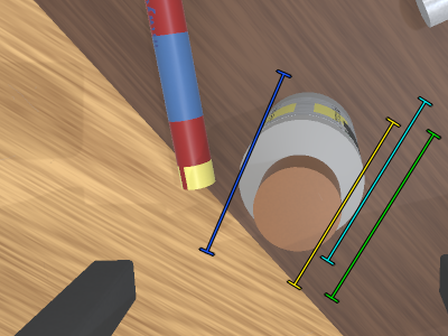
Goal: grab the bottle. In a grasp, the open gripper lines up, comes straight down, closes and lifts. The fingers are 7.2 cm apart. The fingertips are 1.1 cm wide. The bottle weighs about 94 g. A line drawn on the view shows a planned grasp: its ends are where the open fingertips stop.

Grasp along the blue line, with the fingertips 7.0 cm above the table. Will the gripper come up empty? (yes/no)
yes
